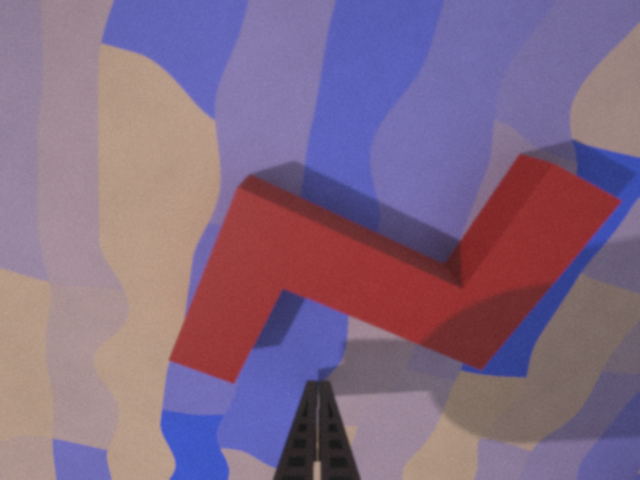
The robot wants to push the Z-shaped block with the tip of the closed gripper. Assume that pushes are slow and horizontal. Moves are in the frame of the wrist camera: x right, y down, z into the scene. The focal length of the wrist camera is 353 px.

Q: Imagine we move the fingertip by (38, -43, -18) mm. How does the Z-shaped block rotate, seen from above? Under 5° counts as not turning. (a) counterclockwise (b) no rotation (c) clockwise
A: a
